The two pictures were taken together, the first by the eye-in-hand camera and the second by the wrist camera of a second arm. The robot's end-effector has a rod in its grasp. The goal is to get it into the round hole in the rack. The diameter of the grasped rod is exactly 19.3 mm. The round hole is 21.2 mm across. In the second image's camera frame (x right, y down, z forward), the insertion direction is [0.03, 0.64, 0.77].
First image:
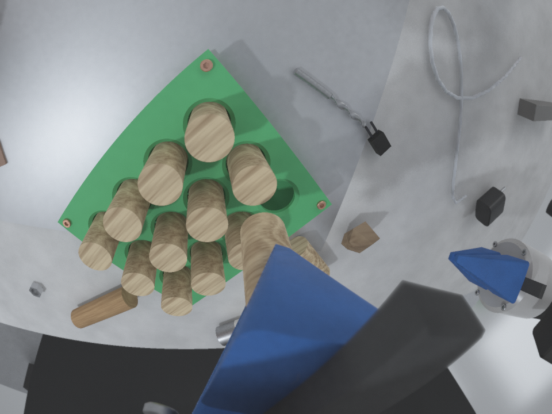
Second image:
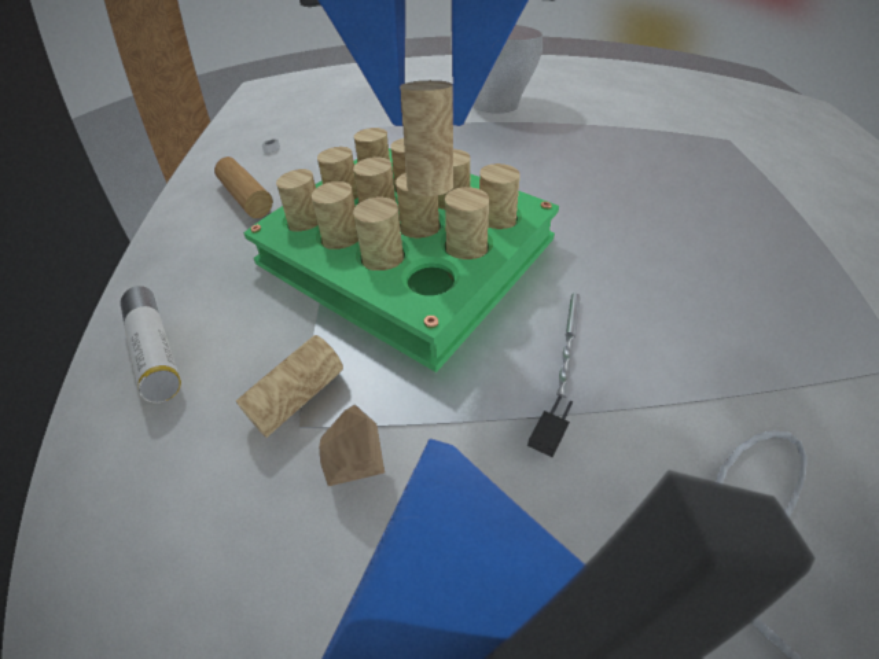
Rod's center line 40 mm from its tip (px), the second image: (426, 92)
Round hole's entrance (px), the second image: (430, 275)
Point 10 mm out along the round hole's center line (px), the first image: (283, 208)
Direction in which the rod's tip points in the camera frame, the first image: [-0.15, -0.49, 0.86]
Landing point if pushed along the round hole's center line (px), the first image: (249, 192)
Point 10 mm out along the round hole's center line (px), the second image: (429, 258)
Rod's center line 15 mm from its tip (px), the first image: (267, 254)
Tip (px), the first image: (262, 231)
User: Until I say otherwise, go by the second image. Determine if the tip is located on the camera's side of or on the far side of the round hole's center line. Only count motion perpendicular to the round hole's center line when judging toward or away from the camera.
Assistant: Far side
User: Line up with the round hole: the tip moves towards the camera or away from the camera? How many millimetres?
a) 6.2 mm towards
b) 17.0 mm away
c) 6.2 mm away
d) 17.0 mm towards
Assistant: d
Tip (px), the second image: (430, 185)
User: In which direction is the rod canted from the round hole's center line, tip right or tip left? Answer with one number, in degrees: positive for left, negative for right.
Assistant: 1
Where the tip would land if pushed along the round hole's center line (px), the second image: (433, 250)
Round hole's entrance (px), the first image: (278, 198)
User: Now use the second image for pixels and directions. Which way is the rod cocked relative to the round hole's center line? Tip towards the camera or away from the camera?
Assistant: Towards
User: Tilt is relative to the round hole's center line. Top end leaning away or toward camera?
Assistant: away
